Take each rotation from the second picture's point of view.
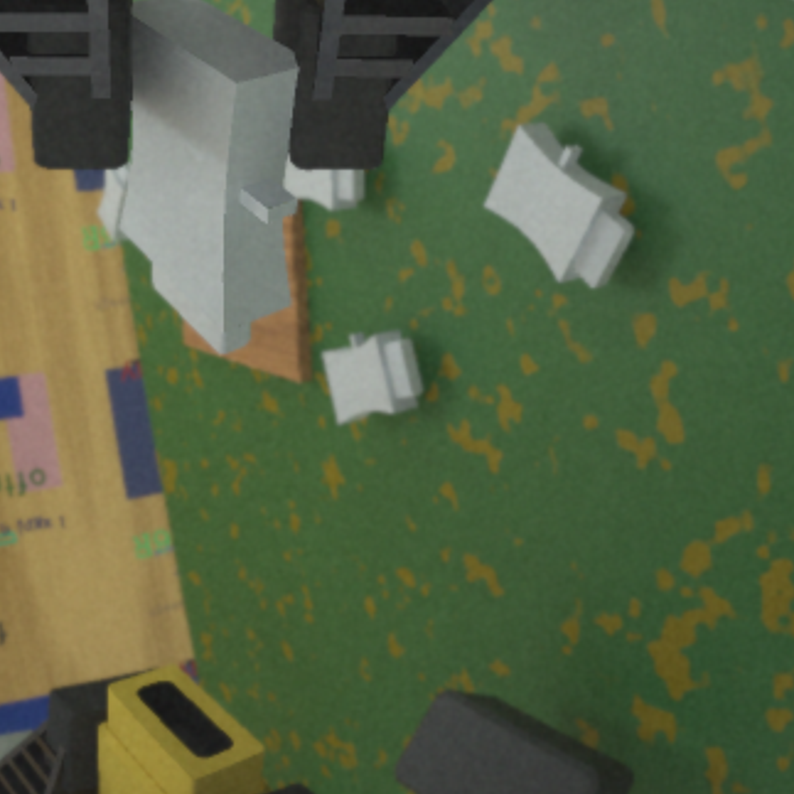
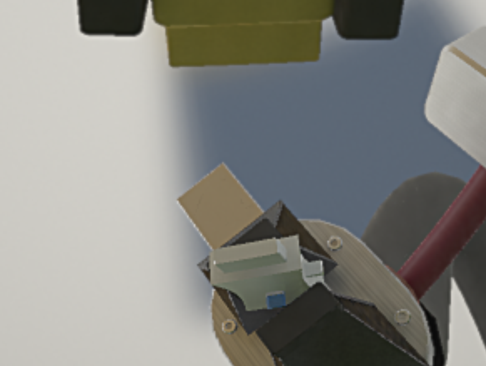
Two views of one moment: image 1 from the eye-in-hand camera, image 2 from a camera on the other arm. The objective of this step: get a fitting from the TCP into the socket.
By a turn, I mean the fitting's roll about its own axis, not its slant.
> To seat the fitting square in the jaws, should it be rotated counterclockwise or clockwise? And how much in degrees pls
Counterclockwise, 31°

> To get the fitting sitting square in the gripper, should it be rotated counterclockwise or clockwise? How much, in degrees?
Counterclockwise, 31°
